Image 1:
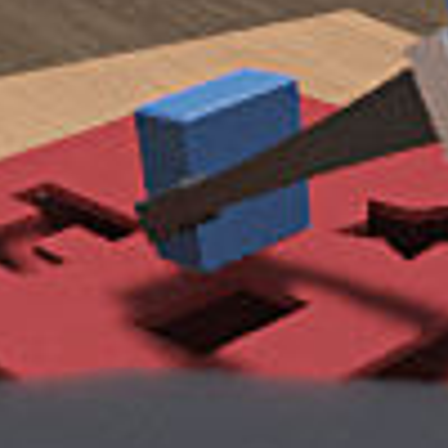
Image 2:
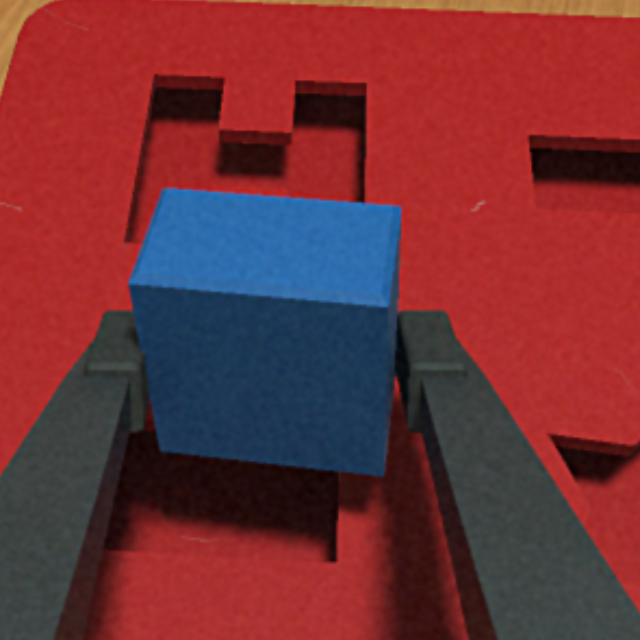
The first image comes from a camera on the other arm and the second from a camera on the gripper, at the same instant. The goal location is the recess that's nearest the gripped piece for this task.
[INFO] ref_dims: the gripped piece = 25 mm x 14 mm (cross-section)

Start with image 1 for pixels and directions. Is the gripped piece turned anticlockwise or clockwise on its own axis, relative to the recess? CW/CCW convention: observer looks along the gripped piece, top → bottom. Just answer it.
clockwise
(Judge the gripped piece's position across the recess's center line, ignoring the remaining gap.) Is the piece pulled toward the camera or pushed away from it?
pushed
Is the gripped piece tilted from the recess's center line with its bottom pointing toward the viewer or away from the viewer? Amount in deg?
3° toward
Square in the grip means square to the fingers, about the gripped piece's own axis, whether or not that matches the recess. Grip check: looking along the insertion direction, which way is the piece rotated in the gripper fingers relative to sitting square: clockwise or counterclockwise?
Clockwise
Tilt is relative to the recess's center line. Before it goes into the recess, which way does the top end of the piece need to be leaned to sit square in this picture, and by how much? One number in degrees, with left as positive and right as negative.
-8°
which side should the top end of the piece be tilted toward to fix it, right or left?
right
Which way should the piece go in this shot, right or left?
It should go left.
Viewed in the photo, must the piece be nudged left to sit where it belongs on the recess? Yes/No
Yes
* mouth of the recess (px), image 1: [223, 313]
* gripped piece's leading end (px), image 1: [234, 244]
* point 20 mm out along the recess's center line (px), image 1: [226, 209]
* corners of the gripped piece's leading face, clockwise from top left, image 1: [161, 259], [261, 217], [306, 230], [204, 274]
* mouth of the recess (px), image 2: [220, 487]
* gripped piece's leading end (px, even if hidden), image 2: [281, 417]
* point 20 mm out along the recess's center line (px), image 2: [213, 402]
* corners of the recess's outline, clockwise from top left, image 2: [114, 417], [340, 429], [336, 563], [92, 549]
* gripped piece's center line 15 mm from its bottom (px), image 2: [274, 329]
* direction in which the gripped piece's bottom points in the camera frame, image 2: [0.05, 0.73, 0.68]
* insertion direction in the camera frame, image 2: [0.00, 0.62, 0.78]
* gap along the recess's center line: 9.7 mm
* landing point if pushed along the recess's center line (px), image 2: [280, 457]
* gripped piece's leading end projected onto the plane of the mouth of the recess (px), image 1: [232, 293]
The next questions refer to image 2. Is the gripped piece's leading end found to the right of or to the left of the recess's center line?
right
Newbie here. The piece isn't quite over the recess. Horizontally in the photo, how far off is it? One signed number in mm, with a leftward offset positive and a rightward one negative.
-7.3 mm
